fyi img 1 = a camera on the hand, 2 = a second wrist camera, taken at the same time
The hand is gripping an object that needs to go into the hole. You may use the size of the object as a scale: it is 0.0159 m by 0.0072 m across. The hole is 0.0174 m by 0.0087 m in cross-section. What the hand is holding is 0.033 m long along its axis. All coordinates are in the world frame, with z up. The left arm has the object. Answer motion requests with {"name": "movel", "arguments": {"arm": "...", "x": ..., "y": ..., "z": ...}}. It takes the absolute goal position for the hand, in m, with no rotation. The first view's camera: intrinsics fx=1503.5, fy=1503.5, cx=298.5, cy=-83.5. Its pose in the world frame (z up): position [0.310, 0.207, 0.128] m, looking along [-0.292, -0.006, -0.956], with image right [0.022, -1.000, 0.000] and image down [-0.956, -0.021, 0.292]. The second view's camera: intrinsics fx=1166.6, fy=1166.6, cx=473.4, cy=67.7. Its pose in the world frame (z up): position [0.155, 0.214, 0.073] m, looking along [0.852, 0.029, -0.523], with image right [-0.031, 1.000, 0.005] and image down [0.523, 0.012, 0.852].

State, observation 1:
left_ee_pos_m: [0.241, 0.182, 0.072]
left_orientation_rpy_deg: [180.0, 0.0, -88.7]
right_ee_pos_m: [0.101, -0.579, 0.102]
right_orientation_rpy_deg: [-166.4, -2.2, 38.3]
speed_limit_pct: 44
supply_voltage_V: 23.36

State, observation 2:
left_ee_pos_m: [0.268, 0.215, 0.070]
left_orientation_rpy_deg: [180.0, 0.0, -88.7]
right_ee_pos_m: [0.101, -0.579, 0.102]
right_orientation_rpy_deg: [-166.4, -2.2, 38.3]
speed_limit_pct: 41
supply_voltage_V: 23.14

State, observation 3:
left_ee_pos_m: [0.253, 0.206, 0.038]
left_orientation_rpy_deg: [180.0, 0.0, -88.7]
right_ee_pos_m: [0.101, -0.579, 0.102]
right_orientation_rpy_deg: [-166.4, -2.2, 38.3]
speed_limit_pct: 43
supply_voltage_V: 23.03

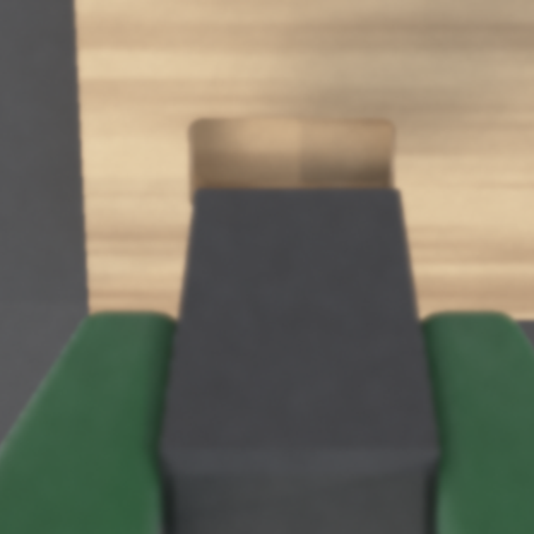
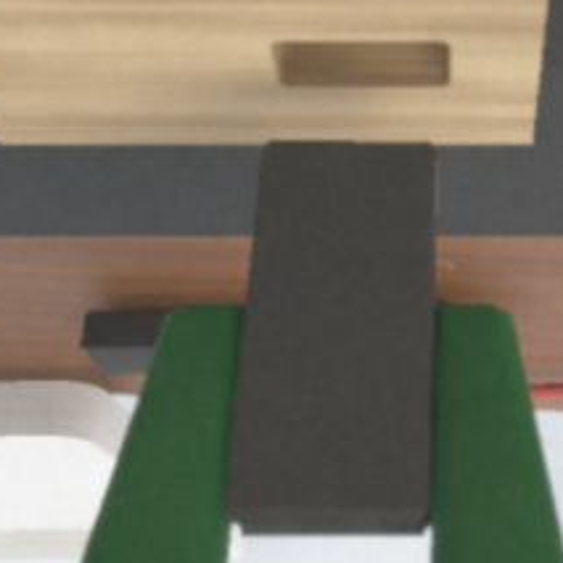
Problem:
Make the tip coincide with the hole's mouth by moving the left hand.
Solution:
{"name": "movel", "arguments": {"arm": "left", "x": 0.253, "y": 0.206, "z": 0.028}}
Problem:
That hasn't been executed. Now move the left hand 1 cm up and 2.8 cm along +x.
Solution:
{"name": "movel", "arguments": {"arm": "left", "x": 0.281, "y": 0.206, "z": 0.048}}
